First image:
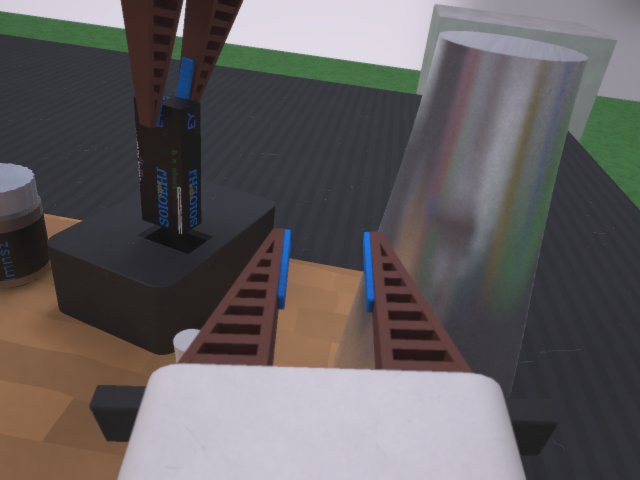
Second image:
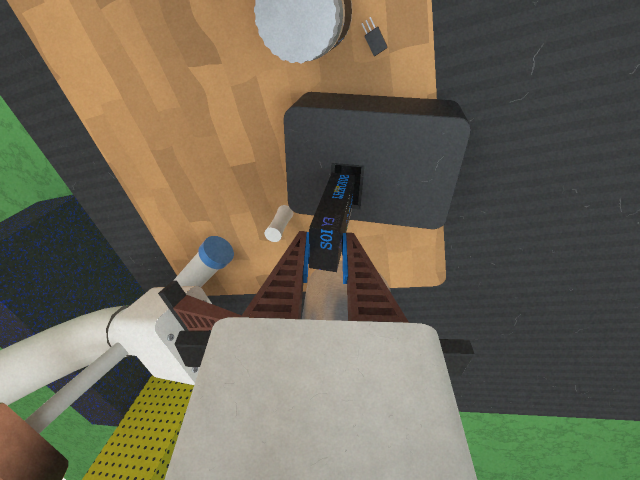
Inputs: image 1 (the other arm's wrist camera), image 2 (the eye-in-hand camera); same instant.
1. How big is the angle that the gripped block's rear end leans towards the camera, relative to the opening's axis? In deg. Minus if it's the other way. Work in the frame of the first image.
0

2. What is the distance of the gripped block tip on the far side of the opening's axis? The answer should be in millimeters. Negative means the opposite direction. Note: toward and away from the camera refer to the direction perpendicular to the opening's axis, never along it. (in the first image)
-0.8
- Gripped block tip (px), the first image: [172, 221]
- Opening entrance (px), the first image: [175, 235]
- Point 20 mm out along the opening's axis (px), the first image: [174, 199]
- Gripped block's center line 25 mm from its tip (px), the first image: [170, 173]
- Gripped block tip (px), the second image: [342, 192]
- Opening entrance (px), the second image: [346, 186]
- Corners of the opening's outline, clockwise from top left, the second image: [334, 165], [361, 168], [357, 206], [332, 203]
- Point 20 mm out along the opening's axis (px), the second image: [341, 202]
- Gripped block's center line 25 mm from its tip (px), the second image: [335, 213]
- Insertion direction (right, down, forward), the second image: [0.19, -0.57, 0.80]
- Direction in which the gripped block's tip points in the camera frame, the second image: [0.19, -0.57, 0.80]
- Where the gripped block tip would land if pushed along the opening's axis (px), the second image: [344, 185]
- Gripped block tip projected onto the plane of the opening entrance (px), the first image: [172, 236]
